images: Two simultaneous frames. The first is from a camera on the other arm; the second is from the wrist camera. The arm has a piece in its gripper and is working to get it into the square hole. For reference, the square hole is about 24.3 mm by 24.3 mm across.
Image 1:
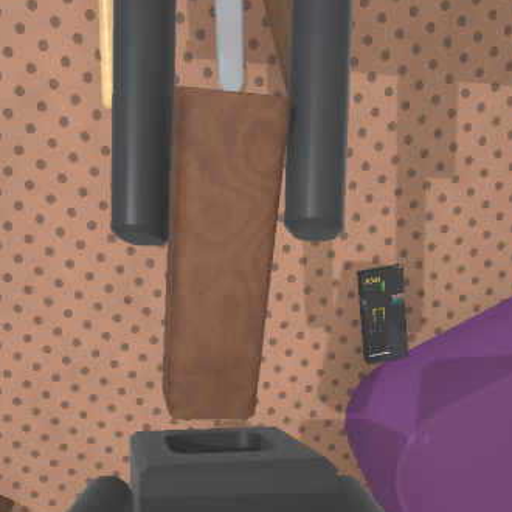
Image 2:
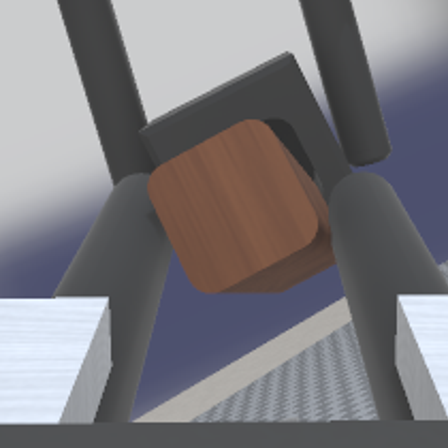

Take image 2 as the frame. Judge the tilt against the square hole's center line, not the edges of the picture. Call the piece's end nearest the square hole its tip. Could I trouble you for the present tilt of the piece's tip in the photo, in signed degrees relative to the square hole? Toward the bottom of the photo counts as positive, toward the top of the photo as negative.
+16°
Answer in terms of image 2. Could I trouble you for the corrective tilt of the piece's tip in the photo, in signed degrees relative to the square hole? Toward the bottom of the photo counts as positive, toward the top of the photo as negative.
-16°
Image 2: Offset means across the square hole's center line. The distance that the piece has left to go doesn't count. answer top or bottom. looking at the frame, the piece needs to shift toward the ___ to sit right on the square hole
top
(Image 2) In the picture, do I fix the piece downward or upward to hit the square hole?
Fix it upward in the picture.
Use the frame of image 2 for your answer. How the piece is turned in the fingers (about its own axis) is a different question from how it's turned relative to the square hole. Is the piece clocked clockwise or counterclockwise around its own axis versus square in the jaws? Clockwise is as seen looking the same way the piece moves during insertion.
Counterclockwise
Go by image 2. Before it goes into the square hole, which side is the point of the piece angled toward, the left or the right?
It's angled toward the right.
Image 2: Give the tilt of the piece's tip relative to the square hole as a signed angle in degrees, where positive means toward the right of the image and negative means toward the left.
+10°
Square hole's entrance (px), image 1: (218, 441)
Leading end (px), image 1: (207, 399)
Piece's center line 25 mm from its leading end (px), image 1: (214, 304)
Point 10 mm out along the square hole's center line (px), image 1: (217, 399)
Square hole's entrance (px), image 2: (261, 179)
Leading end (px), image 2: (289, 234)
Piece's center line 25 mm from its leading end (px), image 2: (273, 226)
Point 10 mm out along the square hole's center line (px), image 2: (261, 186)
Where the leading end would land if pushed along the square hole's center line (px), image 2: (287, 226)
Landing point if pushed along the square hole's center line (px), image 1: (207, 432)
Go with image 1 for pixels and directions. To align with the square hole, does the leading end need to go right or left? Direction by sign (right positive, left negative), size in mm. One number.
3
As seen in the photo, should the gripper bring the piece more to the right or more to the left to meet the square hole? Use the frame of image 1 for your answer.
It should bring it more to the right.
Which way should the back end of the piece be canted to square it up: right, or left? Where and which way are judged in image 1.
It should be canted left.
